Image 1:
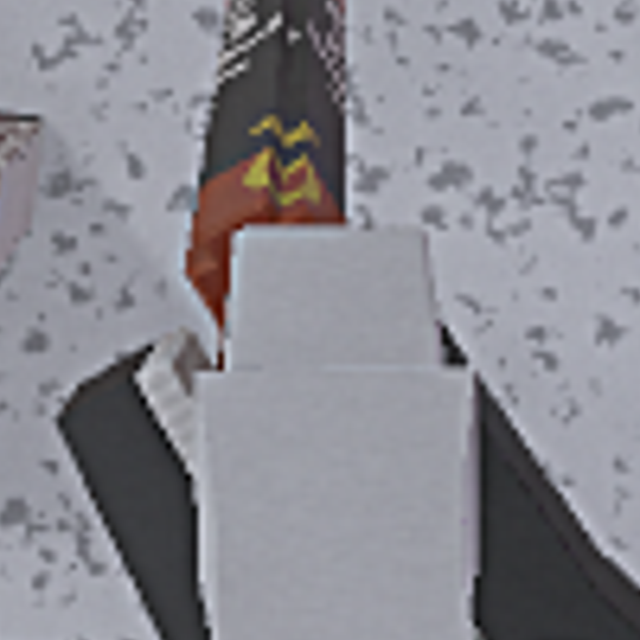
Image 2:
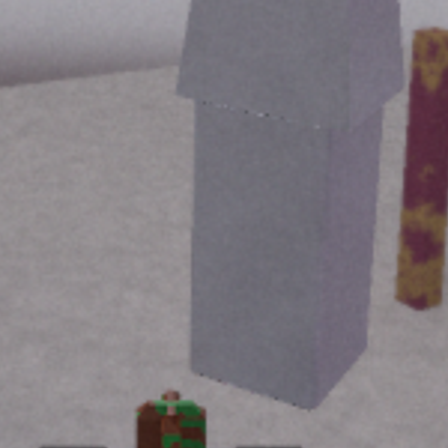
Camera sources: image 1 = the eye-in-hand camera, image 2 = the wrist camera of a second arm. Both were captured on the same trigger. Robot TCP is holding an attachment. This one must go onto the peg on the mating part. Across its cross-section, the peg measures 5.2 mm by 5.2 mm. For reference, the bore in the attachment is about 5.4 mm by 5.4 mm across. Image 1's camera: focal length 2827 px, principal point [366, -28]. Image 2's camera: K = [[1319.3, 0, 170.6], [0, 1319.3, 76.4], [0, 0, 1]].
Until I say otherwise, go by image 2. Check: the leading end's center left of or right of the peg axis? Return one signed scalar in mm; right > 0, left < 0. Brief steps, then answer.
Leading end at [278, 360], peg at [171, 402]
Gap along the axis ≈ 0.2 mm
Pushed straight on, it lands at [278, 363]
Its miss has a component of 107.1 px right
Scale that way ≈ 13.18 px/mm
Offset = 107.1 / 13.18 = 8.1 mm
Answer: +8.1

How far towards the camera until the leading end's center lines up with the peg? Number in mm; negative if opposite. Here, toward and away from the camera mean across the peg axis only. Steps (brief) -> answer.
Image 2: leading end at [278, 360], peg at [171, 402]
Image 1: leading end at [331, 317], peg at [251, 465]
Let g be the gap along the axis, d the offset away from image 2's camera, and s the offset to the right in image 2
s ≈ 8.1 mm
In image 2 it looks 3.2 mm out along the axis: 0.84 g + 0.55 d - 0.03 s = 3.2
In image 1 it looks -8.4 mm out along the axis: 0.39 g - 0.78 d - 0.49 s = -8.4
Solving: g = 0.3 mm, d = 5.8 mm
Answer: +5.8

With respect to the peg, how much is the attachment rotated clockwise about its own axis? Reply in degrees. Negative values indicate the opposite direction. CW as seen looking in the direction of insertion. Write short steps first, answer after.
Across its leading end, its midline runs from [217, 341] to [343, 379]
Matched to the peg, that would run from [209, 359] to [347, 361]
So it's rolled about 30° clockwise
Answer: +30

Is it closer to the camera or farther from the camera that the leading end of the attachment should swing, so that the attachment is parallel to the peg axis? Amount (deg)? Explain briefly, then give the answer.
If it were straight, the attachment would be seen about 59° from end-on
It's seen about 59° from end-on
Its back end leans 59 - 59 = 0°
Answer: 0°

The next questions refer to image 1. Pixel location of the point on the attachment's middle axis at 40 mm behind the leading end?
[341, 636]

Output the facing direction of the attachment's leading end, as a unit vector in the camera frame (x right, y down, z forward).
[-0.02, -0.21, 0.98]

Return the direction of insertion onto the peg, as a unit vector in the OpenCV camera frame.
[-0.01, -0.22, 0.98]

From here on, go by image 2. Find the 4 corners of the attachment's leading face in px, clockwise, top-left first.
[184, 373], [248, 312], [369, 348], [314, 414]

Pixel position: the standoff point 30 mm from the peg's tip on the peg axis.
[171, 13]

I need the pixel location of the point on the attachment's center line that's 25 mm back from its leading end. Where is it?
[293, 55]

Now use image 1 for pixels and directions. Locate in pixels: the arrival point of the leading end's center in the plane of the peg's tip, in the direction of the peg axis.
[331, 316]
